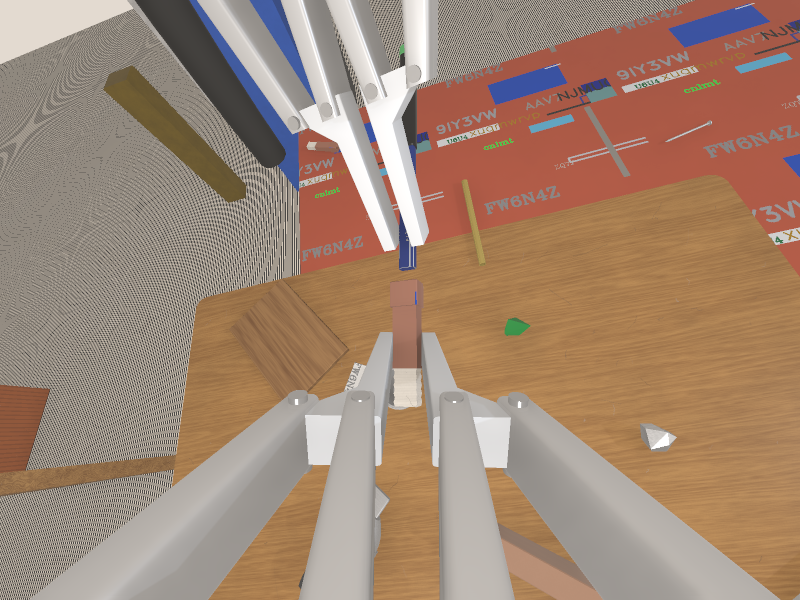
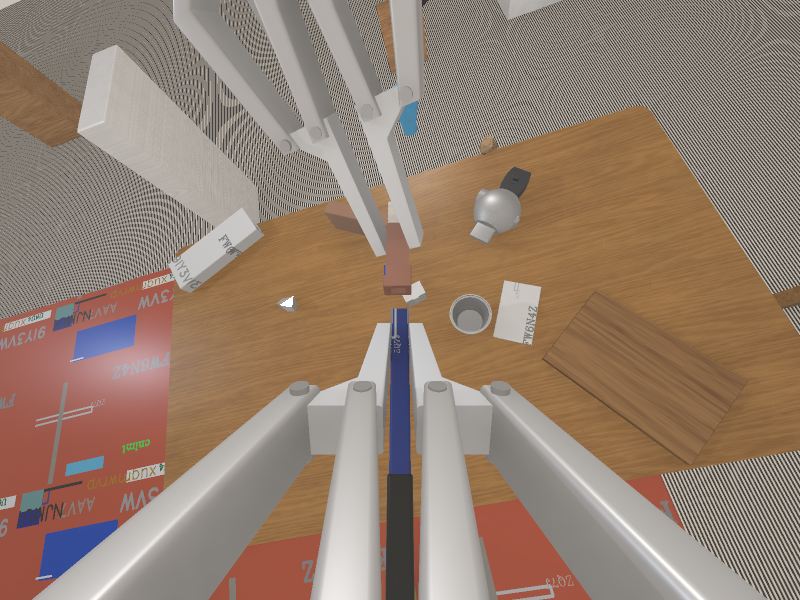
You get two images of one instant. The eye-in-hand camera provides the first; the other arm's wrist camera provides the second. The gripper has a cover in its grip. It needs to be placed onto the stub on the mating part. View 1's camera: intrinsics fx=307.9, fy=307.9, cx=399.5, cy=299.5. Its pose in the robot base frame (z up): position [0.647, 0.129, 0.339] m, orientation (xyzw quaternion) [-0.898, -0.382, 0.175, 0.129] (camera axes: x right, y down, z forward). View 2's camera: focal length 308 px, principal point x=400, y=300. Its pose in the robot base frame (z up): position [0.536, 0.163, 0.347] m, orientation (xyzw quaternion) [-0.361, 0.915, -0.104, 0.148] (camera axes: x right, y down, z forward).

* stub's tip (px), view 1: x=407, y=268
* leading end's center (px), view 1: x=406, y=282
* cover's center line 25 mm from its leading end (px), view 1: x=407, y=339
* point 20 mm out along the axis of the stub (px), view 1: x=407, y=311
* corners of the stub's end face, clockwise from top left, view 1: x=397, y=268, x=413, y=265, x=417, y=268, x=401, y=271
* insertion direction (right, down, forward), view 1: [0.01, -0.97, 0.25]
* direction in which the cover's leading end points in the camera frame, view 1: [-0.01, -0.98, 0.22]
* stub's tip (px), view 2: x=399, y=310
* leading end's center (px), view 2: x=397, y=290
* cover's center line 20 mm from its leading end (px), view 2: x=397, y=254
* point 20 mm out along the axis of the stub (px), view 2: x=399, y=271
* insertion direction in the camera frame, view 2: [0.00, 0.91, -0.42]
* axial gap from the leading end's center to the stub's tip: 8 mm
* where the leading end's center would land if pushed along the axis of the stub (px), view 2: x=397, y=306
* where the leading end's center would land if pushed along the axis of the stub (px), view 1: x=406, y=265
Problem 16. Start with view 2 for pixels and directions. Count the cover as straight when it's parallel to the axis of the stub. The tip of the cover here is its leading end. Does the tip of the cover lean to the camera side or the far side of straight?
It leans to the camera side, by 2°.
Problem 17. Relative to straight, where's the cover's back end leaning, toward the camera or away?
It's leaning away from the camera.
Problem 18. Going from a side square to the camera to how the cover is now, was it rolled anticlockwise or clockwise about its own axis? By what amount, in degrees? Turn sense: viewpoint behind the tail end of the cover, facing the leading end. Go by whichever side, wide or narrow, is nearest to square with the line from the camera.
2° clockwise
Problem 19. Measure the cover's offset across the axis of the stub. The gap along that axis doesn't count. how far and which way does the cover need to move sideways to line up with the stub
1 mm right
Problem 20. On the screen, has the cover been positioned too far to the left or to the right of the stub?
It has been positioned too far to the left.
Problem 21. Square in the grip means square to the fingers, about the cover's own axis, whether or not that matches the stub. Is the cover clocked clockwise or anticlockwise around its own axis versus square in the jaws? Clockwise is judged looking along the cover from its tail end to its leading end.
anticlockwise
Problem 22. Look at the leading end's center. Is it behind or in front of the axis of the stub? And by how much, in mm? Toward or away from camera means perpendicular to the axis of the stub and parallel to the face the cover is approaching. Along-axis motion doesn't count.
4 mm in front
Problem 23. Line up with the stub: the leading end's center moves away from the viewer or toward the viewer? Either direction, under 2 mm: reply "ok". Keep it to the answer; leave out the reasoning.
away
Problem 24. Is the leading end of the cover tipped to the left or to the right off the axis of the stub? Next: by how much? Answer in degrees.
0°
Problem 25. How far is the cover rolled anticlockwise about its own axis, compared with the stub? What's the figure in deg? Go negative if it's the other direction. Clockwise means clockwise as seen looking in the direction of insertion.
-2
